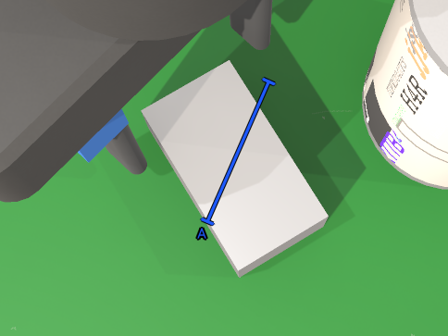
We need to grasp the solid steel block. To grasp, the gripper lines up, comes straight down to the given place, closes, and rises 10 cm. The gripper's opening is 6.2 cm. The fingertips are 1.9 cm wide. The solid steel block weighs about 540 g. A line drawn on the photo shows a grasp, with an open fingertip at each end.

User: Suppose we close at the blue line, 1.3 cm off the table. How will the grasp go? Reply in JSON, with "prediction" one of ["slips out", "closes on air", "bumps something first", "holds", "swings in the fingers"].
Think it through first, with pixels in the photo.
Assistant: Open fingertips: [207, 221] and [268, 81]
Way in: a finger hits the solid steel block at [217, 236].
Answer: {"prediction": "bumps something first"}
